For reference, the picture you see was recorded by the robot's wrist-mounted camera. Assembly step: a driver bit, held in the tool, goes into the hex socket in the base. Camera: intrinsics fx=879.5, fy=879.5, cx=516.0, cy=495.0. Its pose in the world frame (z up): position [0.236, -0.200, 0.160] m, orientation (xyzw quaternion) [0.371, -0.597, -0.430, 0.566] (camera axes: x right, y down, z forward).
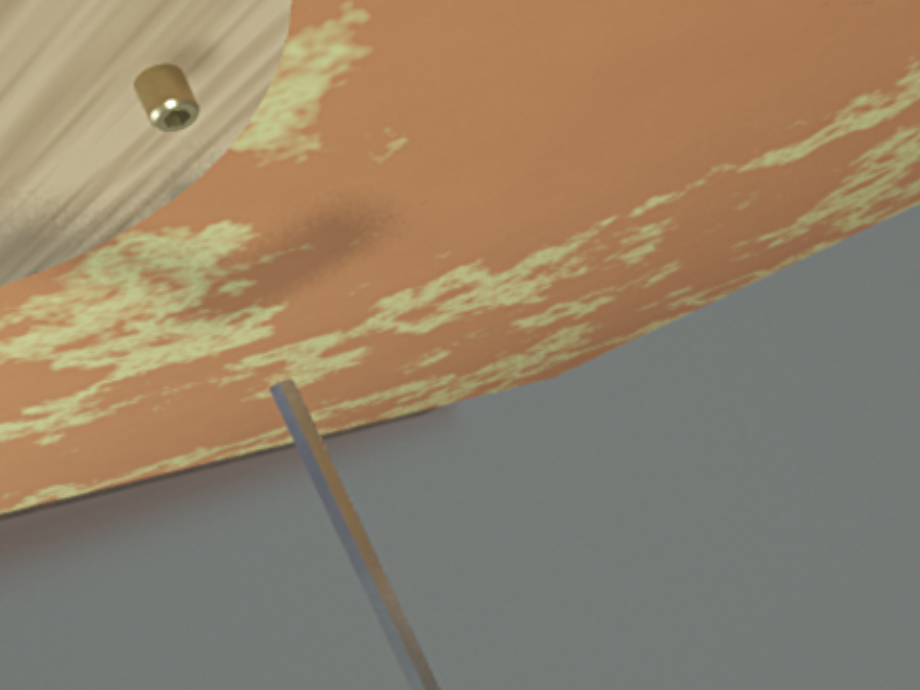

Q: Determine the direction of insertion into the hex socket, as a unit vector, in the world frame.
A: [-0.04, 0.09, -1.00]
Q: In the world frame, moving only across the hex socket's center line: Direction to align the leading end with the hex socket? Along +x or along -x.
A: -x
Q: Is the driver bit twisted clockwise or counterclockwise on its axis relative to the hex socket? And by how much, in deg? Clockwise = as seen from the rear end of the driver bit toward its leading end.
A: Can't tell exactly from this view: somewhere between 23 deg clockwise and 8 deg counterclockwise. I'd look again from closer, or from another side.
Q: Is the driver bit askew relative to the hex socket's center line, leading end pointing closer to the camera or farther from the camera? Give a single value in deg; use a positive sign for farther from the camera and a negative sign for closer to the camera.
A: 0
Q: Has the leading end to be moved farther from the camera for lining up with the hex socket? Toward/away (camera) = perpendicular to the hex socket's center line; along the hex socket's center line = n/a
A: Yes
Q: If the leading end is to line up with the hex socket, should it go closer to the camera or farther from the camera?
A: Farther
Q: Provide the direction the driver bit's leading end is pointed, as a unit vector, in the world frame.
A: [-0.04, 0.09, -1.00]
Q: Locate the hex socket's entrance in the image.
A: (176, 118)
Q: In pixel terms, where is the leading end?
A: (281, 384)
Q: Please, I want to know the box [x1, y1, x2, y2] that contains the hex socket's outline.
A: [162, 109, 190, 127]
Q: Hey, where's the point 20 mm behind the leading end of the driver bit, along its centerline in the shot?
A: (360, 551)
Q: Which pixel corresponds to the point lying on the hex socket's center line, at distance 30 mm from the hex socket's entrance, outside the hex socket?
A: (290, 357)
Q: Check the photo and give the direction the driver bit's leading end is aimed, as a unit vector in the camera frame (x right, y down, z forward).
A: [-0.43, -0.90, 0.03]
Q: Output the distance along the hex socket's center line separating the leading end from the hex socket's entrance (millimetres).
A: 33
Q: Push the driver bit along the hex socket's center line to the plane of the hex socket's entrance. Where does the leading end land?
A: (152, 112)
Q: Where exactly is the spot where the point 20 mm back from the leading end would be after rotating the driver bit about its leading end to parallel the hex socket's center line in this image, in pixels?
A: (360, 551)
